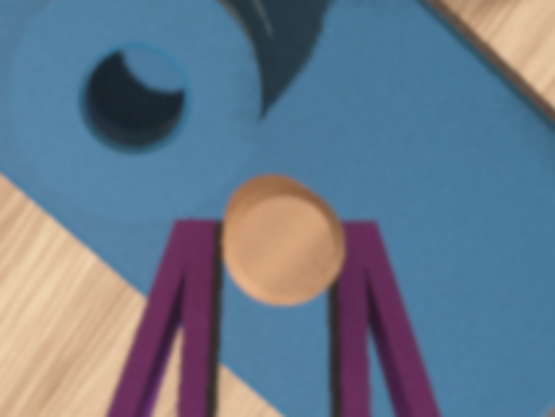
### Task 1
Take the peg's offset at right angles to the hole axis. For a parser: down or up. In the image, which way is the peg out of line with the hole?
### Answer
down
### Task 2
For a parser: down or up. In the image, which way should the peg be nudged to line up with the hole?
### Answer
up
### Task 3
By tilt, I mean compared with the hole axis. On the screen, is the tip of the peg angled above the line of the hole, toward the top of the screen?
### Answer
No
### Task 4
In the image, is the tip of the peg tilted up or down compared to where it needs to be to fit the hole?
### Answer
down
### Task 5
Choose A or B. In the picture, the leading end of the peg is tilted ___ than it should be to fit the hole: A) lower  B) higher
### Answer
A
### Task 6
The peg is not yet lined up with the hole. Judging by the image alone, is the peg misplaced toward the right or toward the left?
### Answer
Toward the right
